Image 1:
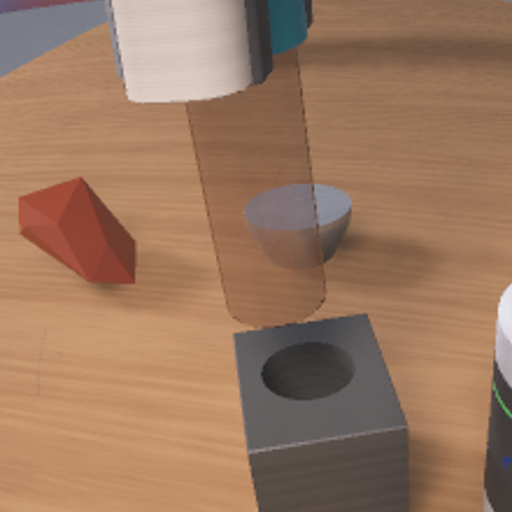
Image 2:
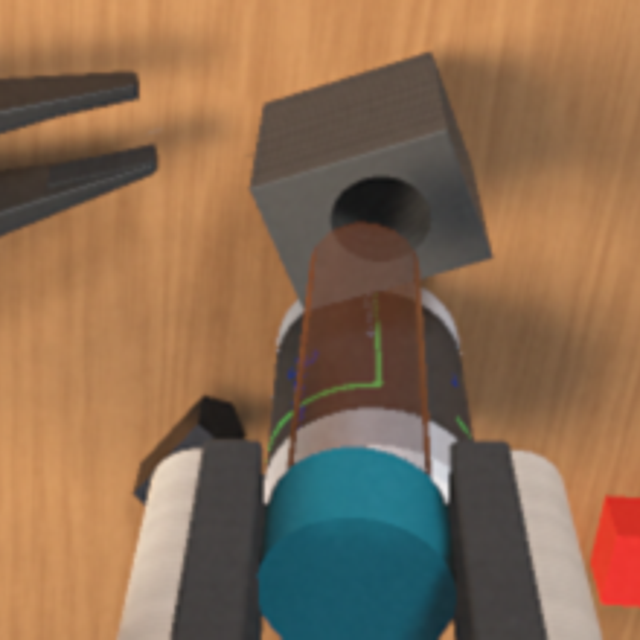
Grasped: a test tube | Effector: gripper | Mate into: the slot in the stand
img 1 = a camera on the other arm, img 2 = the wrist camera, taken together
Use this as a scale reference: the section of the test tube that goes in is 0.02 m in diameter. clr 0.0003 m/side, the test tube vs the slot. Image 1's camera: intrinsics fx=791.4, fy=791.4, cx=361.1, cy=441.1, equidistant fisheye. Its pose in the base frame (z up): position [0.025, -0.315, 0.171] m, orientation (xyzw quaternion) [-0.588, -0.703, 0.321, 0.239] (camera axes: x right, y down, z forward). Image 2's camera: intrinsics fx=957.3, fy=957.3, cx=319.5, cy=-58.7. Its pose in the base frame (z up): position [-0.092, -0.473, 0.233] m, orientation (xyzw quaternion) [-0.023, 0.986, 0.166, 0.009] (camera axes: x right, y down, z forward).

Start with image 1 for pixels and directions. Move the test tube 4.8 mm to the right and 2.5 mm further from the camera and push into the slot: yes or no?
No. Swing the test tube's back end 2.2° to the right, pivoting on its tip. Then make that move, and push it straight in.
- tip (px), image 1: [277, 300]
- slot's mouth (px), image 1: [308, 369]
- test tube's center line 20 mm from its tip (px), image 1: [262, 212]
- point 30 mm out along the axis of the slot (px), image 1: [295, 248]
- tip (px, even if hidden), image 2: [364, 267]
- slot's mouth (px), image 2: [380, 219]
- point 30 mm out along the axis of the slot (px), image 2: [386, 323]
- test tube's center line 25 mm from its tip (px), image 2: [361, 365]
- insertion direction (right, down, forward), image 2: [0.02, -0.33, 0.94]
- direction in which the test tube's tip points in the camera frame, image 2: [0.06, -0.30, 0.95]
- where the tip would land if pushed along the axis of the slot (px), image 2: [362, 203]
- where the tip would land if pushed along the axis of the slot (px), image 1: [286, 379]
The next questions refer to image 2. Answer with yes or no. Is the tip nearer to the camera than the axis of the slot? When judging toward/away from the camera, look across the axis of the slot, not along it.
yes
